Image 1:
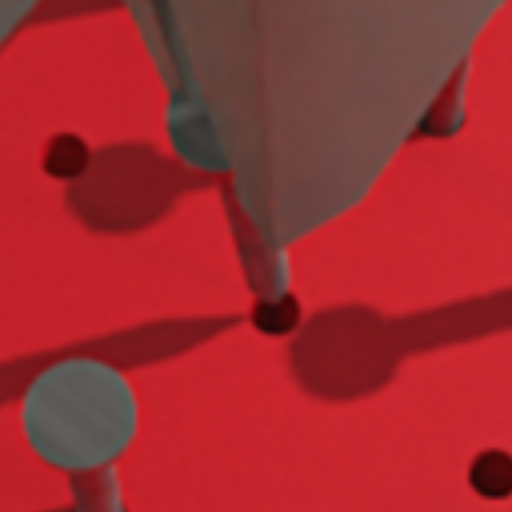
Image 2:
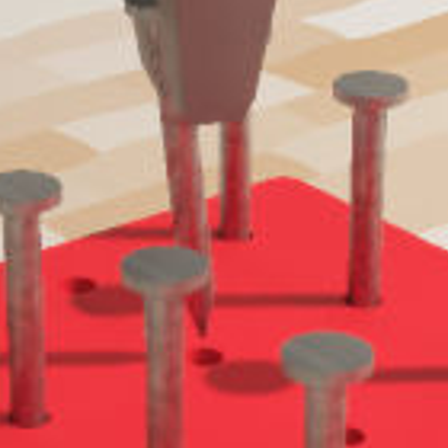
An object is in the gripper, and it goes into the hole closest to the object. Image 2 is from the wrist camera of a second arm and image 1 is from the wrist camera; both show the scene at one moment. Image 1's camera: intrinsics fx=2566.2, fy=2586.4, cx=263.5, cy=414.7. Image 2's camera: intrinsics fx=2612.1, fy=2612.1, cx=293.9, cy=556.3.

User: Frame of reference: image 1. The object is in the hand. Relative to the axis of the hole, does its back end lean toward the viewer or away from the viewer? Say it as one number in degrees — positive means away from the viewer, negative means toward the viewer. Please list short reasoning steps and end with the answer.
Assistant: Tip at (274, 300)
10 mm back along its center line: (259, 245)
If it were straight, that would be at (274, 237)
The difference has a component of 7.7 px toward the viewer
At about 15.67 px/mm, that's 7.7 / 15.67 = 0.5 mm
Its back end leans asin(0.5 / 10) = 3° that way, so its tip points away from the viewer
So: -3
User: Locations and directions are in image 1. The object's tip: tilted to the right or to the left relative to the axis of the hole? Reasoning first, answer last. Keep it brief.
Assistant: Tip at (274, 300)
10 mm back along its center line: (259, 245)
If it were straight, that would be at (274, 237)
The difference has a component of 15.6 px to the left
At about 16.86 px/mm, that's 15.6 / 16.86 = 0.9 mm
Its back end leans asin(0.9 / 10) = 5° that way, so its tip points to the right
So: Right
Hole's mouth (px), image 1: (274, 311)
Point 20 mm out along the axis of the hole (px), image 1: (276, 180)
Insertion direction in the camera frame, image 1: [0.00, 0.33, 0.94]
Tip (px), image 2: (203, 337)
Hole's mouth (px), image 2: (203, 356)
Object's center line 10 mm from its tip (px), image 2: (190, 226)
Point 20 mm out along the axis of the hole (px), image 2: (204, 126)
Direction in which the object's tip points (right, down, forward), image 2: [0.08, 0.84, 0.54]
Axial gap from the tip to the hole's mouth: 1.7 mm
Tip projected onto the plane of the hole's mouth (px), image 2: (203, 356)
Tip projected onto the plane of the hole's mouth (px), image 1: (274, 310)
